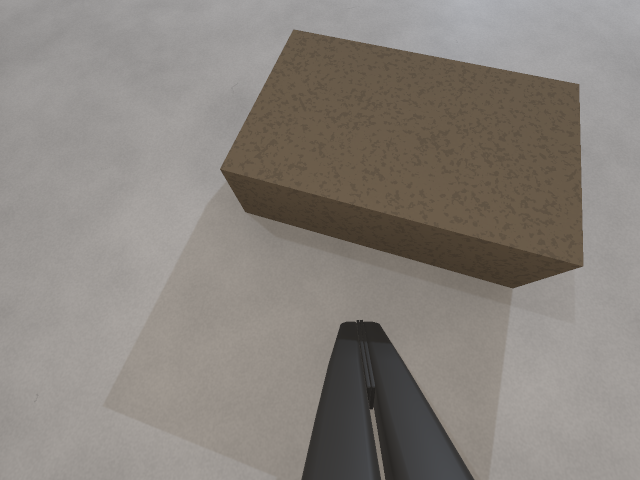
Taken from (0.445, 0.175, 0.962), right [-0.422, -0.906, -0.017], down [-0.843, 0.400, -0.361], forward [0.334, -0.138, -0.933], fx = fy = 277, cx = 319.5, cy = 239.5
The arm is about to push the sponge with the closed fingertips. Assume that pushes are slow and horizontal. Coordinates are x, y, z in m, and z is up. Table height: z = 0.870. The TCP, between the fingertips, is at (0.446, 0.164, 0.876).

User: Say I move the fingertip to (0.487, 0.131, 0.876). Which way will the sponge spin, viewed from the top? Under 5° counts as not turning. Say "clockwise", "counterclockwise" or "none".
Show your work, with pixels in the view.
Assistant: The push goes from (359, 329) to (387, 180).
In the view, it goes mostly up.
The center of mass is at (398, 153). Projected to the push's height, it's at (393, 166).
The push's line passes through the center of mass.
Pushing up, through the center of mass, slides it with almost no turn.
Answer: none
